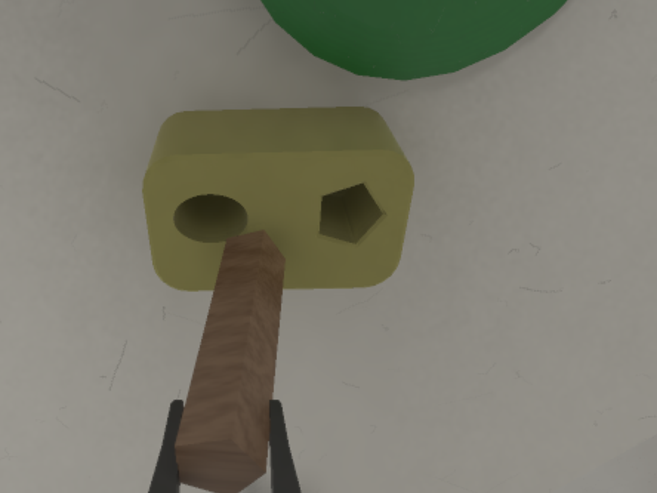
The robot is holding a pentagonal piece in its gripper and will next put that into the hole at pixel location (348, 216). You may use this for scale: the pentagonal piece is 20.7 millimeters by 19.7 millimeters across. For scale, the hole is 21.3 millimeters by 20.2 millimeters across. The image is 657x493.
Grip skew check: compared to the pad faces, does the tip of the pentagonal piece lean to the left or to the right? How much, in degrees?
Right, 6°

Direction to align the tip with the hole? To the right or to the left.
Right

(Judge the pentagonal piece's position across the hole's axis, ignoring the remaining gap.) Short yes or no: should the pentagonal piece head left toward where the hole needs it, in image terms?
No

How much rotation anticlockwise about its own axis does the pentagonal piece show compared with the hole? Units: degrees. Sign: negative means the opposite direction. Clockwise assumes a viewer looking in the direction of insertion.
-2

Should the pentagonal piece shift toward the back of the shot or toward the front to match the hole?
Toward the front

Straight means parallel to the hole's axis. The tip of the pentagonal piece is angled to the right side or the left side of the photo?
It is angled to the right side.

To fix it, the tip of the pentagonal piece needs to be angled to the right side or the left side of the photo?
It needs to be angled to the left side.
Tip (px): [253, 256]
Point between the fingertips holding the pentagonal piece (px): [226, 405]
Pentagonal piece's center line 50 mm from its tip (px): [236, 353]
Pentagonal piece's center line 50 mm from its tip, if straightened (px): [255, 351]
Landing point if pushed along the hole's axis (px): [252, 253]
